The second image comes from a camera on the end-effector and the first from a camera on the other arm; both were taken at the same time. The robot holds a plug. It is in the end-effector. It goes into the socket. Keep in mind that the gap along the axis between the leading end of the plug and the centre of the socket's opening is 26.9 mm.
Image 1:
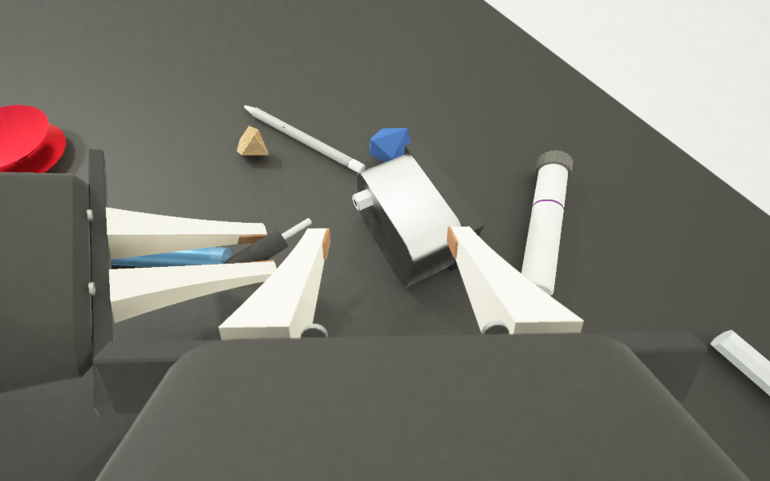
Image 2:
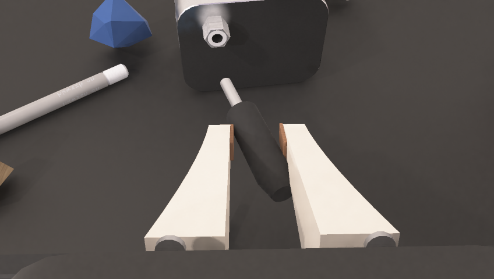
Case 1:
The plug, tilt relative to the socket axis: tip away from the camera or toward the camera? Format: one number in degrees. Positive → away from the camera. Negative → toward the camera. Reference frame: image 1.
+8
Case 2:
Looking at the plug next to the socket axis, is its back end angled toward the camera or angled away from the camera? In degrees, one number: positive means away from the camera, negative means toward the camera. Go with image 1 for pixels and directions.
-8
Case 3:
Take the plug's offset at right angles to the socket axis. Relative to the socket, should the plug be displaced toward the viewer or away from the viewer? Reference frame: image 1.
Away from the viewer
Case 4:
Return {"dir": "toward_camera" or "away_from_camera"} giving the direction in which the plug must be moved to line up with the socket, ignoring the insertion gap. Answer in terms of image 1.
{"dir": "away_from_camera"}
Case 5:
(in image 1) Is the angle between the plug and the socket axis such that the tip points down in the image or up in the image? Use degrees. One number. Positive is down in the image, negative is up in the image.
-9
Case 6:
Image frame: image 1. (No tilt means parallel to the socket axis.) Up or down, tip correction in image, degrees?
Down 9°
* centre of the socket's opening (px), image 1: (355, 203)
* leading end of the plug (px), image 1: (310, 220)
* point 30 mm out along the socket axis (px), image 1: (305, 223)
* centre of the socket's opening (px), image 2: (217, 38)
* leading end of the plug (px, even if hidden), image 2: (224, 81)
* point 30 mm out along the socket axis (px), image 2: (226, 89)
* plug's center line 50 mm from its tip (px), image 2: (279, 186)
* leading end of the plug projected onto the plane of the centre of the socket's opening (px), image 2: (217, 36)
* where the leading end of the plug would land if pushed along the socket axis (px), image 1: (355, 202)
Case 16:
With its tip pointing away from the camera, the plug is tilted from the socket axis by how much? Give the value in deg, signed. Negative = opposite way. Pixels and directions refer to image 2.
+1
